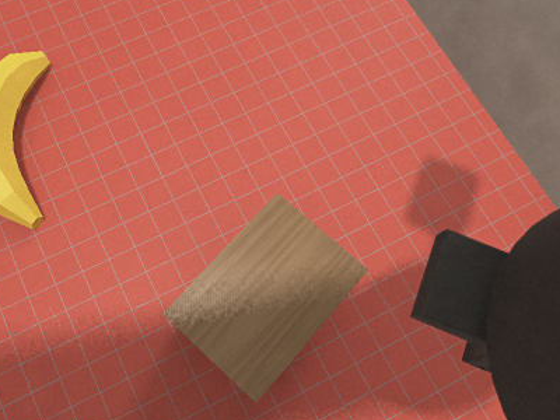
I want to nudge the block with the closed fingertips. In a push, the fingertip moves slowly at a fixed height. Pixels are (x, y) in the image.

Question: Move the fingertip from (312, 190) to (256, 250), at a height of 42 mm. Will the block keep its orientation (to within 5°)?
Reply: No.
